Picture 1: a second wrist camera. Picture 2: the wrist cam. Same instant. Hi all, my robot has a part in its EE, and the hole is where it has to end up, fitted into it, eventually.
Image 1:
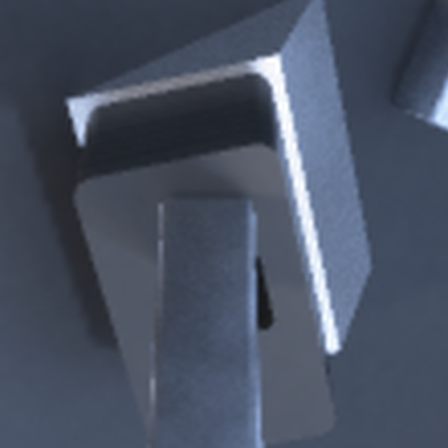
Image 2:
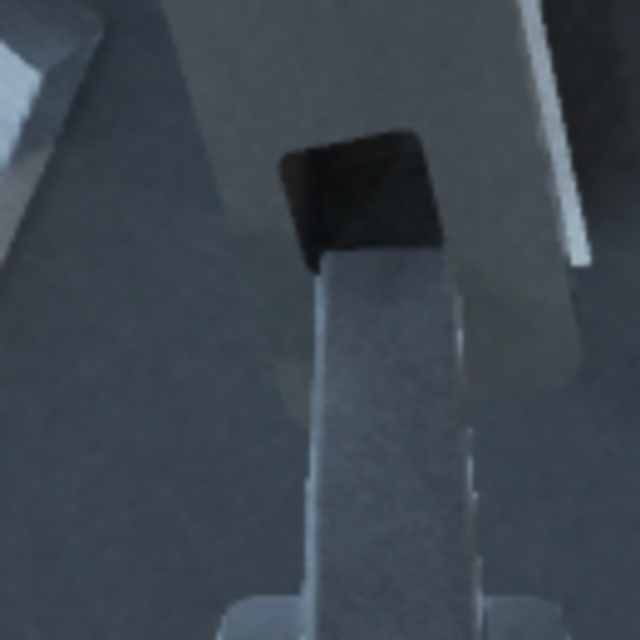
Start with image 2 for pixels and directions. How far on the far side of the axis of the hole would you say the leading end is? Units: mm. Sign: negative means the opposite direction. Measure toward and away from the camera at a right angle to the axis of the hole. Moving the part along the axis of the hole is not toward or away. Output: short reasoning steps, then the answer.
Image 2: leading end at [388, 311], hole at [362, 204]
Image 1: leading end at [207, 235], hole at [223, 299]
Let g be the gap along the axis, d the offset away from image 2's camera, and s the offset to the right in image 2
s ≈ 2.5 mm
In image 2 it looks 10.0 mm out along the axis: 0.47 g + 0.88 d - 0.01 s = 10.0
In image 1 it looks -9.1 mm out along the axis: 0.52 g - 0.85 d - 0.04 s = -9.1
Solving: g = 0.7 mm, d = 11.0 mm
Answer: 11.0
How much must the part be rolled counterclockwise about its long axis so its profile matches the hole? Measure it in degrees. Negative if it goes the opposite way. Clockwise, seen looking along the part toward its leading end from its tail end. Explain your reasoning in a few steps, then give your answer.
Across its leading end, its midline runs from [320, 311] to [455, 310]
Matched to the hole, that would run from [322, 324] to [454, 297]
So it's rolled about 13° clockwise
Answer: 13
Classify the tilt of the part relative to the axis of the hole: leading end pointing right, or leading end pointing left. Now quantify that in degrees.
0°
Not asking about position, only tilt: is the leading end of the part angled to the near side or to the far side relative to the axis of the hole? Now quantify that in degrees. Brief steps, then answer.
If it were straight, the part would be seen about 31° from end-on
It's seen about 27° from end-on
Its tail end leans 31 - 27 = 4° to the near side, so its leading end points to the far side
Answer: Far side, 4°
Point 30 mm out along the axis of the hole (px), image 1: [225, 420]
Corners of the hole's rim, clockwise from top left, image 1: [168, 269], [258, 251], [276, 327], [189, 344]
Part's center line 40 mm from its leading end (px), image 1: [205, 416]
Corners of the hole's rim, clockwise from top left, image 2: [274, 155], [417, 125], [448, 252], [309, 279]
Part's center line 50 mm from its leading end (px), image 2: [392, 614]
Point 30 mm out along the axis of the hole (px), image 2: [358, 380]
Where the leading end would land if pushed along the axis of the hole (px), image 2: [388, 307]
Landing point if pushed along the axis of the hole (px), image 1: [207, 233]
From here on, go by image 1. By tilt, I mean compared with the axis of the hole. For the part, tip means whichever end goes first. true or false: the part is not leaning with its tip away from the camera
true
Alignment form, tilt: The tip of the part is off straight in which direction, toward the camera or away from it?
The tip is off straight by 4° toward the camera.
